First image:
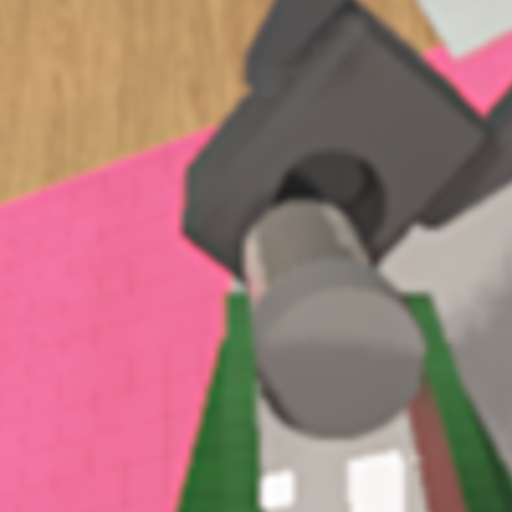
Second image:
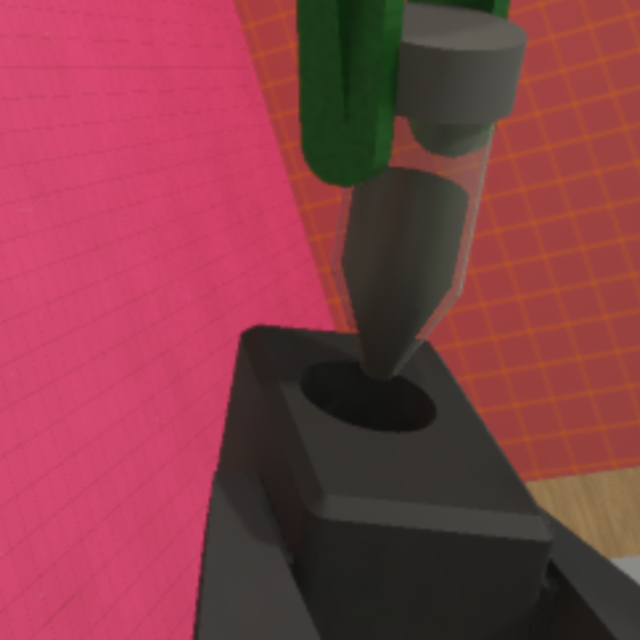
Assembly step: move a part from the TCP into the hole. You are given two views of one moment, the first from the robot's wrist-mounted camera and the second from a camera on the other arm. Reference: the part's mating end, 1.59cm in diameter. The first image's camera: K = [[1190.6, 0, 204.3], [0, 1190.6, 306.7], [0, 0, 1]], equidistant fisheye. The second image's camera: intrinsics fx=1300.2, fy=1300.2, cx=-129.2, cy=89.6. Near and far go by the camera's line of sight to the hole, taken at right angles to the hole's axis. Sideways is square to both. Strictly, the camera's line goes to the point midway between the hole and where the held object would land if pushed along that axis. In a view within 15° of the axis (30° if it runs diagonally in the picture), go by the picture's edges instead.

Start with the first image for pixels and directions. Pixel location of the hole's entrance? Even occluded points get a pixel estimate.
(331, 204)

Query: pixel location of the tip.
(289, 221)

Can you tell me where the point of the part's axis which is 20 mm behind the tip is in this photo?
(307, 271)

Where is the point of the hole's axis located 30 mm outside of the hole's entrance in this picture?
(354, 281)

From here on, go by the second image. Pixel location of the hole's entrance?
(366, 395)

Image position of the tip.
(378, 371)

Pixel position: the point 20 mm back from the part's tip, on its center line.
(402, 237)

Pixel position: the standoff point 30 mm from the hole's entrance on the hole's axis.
(412, 181)

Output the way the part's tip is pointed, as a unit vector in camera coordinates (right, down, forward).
[-0.02, 0.94, 0.35]

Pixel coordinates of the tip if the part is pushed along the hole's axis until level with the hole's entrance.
(377, 373)

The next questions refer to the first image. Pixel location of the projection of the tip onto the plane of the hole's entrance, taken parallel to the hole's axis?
(289, 221)

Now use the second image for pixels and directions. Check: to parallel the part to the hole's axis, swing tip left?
yes

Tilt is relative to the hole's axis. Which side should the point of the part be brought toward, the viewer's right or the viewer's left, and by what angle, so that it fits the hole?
The viewer's left, 2°

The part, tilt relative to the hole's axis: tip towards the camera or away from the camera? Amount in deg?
3° away

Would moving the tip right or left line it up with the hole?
left

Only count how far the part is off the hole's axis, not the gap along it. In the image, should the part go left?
Yes

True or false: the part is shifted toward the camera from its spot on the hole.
False
